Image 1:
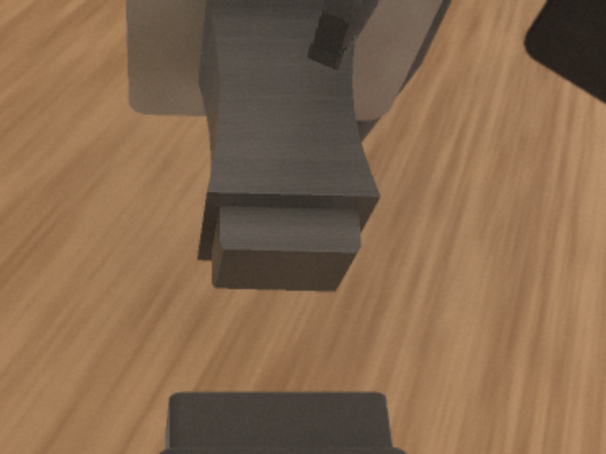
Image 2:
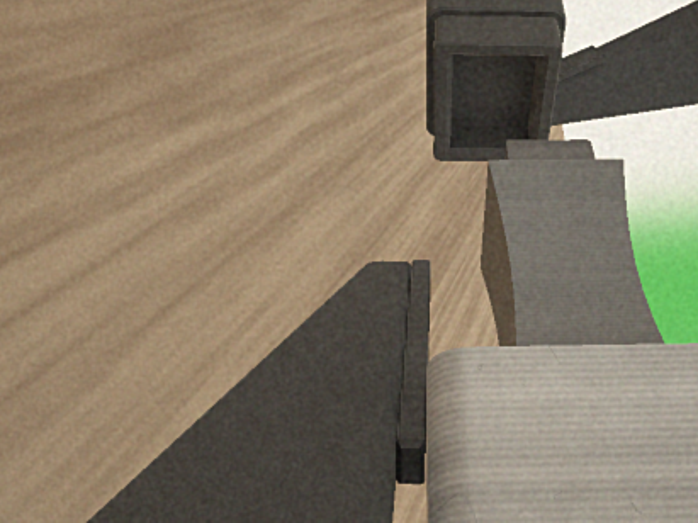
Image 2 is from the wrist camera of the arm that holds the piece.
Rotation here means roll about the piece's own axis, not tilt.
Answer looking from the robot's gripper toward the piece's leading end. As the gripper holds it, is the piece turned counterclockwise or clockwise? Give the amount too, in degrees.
0 deg

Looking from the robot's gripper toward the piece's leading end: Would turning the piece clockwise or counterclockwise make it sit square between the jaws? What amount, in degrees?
0 deg
